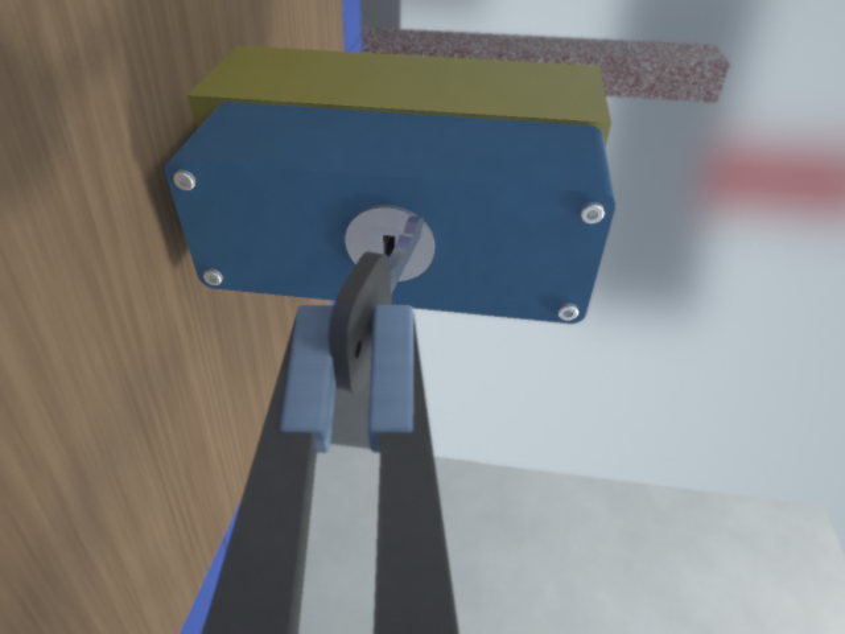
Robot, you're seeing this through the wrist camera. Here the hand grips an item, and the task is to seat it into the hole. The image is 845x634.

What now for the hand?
Tilt the item's tail end 9° right, pivoting on its tip. Move the item 6 mm left and 14 mm away from the camera. Then slide it straight in.
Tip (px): [418, 219]
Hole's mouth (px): [389, 246]
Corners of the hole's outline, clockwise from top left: [382, 234], [395, 235], [395, 257], [383, 256]
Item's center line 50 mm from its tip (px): [346, 354]
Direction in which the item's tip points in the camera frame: [0.29, -0.65, 0.70]
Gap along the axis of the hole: 5 mm
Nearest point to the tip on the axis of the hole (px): [386, 256]
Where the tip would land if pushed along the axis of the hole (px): [420, 210]
